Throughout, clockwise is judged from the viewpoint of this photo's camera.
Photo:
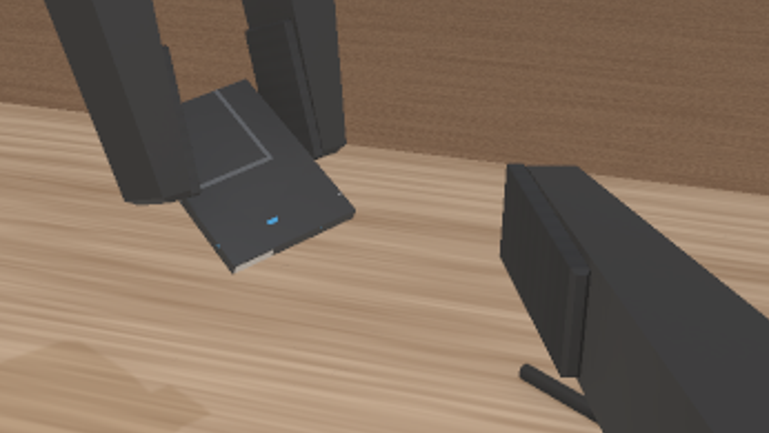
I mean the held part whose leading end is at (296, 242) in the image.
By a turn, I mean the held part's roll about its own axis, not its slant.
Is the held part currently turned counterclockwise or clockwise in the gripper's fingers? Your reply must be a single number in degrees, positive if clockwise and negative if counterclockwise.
-10.0
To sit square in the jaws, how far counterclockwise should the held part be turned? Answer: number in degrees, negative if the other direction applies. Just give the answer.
-10.0
